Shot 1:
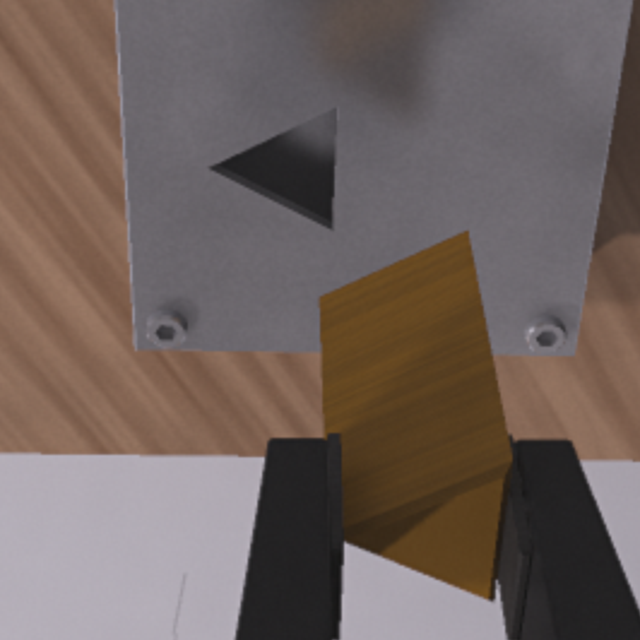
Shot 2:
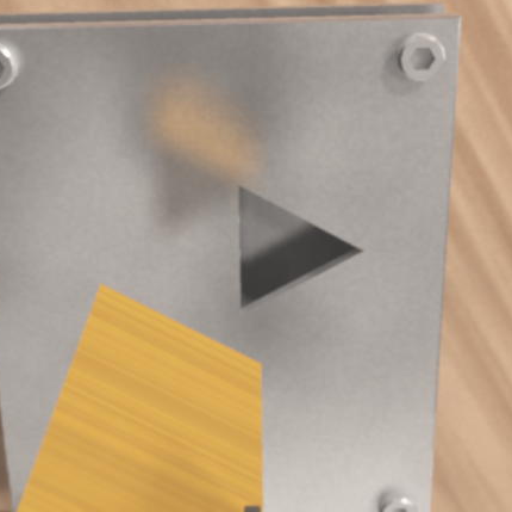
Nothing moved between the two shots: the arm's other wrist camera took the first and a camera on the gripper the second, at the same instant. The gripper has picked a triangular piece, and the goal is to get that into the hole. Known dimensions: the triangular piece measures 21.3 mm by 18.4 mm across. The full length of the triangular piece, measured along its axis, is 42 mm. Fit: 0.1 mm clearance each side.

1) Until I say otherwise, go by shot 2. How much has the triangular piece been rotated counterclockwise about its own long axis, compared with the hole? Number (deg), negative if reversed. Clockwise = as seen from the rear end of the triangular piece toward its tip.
0
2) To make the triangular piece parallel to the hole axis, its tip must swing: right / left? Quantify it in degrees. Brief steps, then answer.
Tip at (158, 359)
20 mm back along its center line: (137, 469)
If it were straight, that would be at (140, 469)
The difference has a component of 2.8 px left
At about 10.12 px/mm, that's 2.8 / 10.12 = 0.3 mm
Its rear end leans asin(0.3 / 20) = 1° that way, so its tip points right
Final answer: 1° left
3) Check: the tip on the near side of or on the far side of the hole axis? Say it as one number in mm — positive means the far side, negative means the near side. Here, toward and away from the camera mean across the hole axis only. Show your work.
Shot 2: tip at (158, 359), hole at (280, 251)
Shot 1: tip at (413, 292), hole at (292, 169)
Let g be the gap along the axis, d the offset away from shot 2's camera, and s the offset to the right in shot 2
s ≈ -15.8 mm
In shot 2 it looks 11.5 mm out along the axis: 0.42 g + 0.9 d + 0.13 s = 11.5
In shot 1 it looks 15.7 mm out along the axis: 0.54 g - 0.84 d - 0.05 s = 15.7
Solving: g = 29.6 mm, d = 1.3 mm
Final answer: 1.3
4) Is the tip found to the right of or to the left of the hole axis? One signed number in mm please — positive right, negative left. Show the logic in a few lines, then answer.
Tip at (158, 359), hole at (280, 251)
Gap along the axis ≈ 29.7 mm
Pushed straight in, it lands at (176, 254)
Its miss has a component of 104.0 px left
Scale that way ≈ 6.57 px/mm
Offset = 104.0 / 6.57 = 15.8 mm
Final answer: -15.8
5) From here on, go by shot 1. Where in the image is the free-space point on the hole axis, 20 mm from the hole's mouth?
(291, 249)
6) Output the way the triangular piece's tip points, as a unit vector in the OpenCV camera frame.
[-0.03, -0.54, 0.84]
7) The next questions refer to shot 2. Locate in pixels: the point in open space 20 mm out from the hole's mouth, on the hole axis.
(287, 316)
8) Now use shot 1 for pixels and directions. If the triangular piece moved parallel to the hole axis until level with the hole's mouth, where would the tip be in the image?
(400, 169)
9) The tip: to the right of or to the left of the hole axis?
Right
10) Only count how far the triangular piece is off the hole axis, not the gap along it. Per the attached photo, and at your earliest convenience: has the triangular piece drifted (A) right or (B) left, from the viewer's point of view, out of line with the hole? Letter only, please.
A
